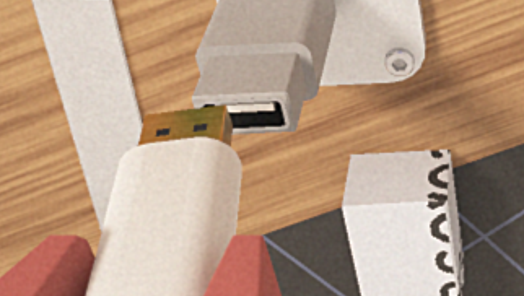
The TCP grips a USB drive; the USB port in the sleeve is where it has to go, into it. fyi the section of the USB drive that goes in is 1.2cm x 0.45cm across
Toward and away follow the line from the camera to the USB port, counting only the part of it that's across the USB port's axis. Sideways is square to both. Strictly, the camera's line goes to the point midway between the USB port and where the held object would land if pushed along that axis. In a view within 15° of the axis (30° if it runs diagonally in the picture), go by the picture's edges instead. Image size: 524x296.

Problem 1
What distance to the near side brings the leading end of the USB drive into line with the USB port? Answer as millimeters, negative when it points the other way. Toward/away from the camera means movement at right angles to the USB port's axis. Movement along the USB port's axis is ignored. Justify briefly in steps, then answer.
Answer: Tip at (189, 120), USB port at (244, 115)
Gap along the axis ≈ 11.9 mm
Pushed straight in, it lands at (206, 79)
Its miss has a component of 21.8 px to the near side
Scale that way ≈ 4.84 px/mm
Offset = 21.8 / 4.84 = 4.5 mm
Answer: -4.5

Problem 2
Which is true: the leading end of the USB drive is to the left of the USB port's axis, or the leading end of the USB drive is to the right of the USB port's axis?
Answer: left
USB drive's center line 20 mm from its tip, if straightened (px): (157, 202)
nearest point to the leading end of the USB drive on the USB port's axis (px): (230, 157)
